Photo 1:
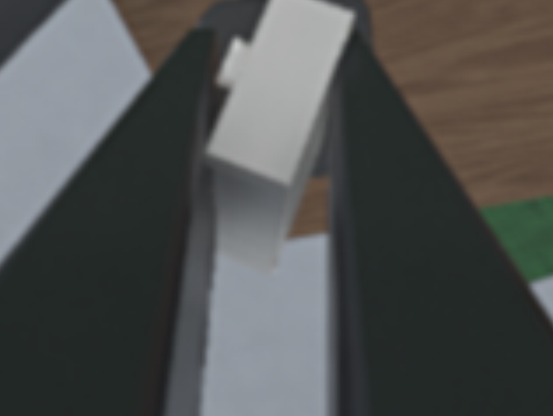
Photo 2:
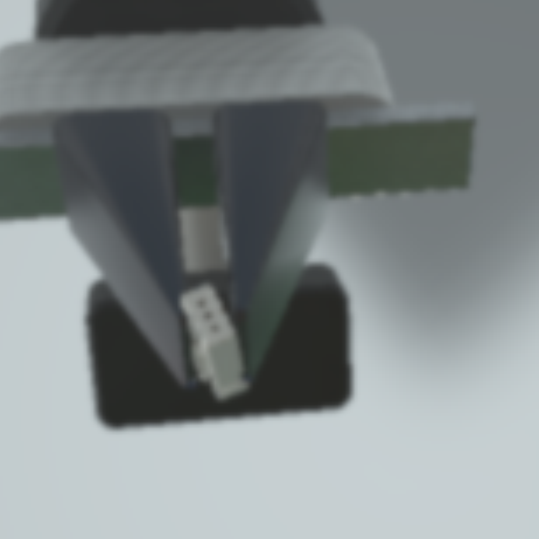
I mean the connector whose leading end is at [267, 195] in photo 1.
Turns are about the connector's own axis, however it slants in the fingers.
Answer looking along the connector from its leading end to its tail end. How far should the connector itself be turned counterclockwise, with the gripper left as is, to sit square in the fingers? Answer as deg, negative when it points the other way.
-19

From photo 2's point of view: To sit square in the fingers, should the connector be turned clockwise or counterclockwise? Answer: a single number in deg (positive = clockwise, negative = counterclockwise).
19

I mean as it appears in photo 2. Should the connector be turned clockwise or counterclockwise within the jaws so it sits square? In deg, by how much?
Clockwise, 19°

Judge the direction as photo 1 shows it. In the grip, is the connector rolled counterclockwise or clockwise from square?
Clockwise
